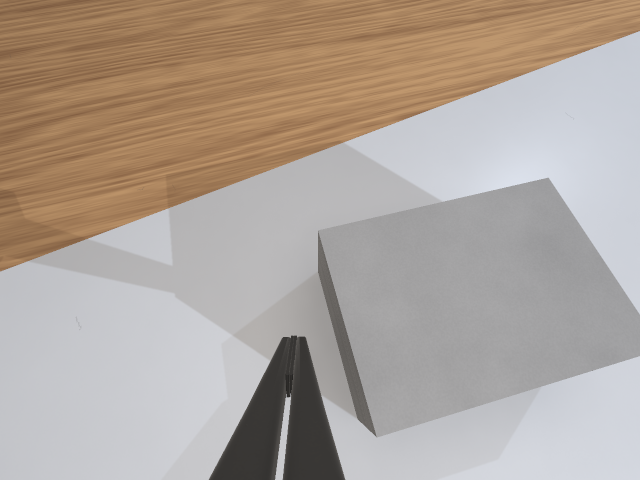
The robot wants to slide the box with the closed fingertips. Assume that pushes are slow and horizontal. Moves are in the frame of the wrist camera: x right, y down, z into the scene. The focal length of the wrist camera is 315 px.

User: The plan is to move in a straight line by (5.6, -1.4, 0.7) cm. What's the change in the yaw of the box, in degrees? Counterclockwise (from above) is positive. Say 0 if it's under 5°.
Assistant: 0

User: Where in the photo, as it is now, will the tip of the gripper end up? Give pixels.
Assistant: (413, 310)

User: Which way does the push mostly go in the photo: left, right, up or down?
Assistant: right

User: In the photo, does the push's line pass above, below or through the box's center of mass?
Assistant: Through it
